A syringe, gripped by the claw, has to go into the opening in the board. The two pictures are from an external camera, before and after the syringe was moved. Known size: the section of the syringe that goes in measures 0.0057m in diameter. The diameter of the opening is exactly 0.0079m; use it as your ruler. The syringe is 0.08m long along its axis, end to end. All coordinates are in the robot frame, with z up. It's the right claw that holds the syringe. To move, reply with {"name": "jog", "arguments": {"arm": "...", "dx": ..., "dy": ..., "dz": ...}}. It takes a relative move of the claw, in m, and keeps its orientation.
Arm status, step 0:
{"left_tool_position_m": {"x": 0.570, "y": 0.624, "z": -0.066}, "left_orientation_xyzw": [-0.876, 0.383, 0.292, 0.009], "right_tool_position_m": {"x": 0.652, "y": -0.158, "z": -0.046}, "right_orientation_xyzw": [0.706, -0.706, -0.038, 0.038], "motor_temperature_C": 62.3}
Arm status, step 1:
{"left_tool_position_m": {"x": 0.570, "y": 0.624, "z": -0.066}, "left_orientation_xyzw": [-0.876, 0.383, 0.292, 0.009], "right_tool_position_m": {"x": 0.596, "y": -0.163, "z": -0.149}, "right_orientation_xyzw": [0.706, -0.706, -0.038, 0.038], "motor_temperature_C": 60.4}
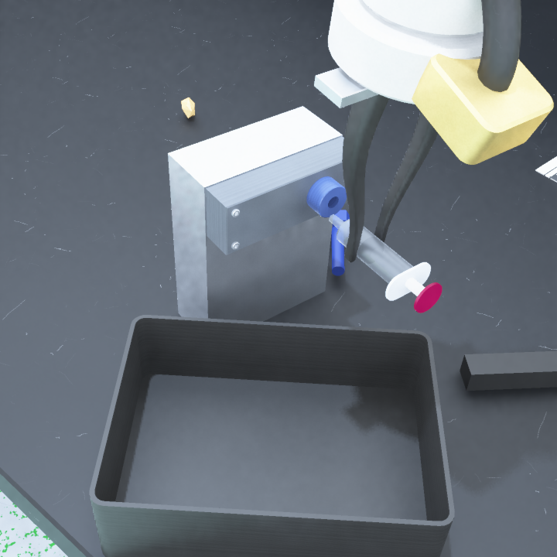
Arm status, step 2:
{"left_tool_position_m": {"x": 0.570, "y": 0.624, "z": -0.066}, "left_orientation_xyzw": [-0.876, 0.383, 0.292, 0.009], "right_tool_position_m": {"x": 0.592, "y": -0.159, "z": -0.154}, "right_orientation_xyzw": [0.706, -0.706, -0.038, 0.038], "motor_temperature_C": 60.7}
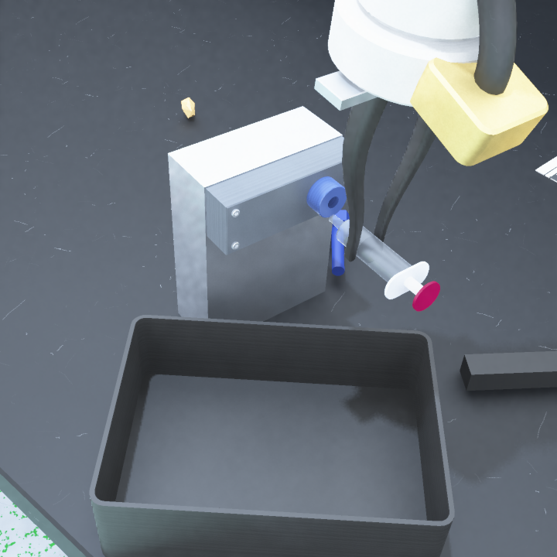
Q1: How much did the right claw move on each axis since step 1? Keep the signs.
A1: {"x": -0.004, "y": 0.004, "z": -0.005}

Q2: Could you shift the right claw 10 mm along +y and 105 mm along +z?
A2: {"name": "jog", "arguments": {"arm": "right", "dx": 0.000, "dy": 0.010, "dz": 0.105}}
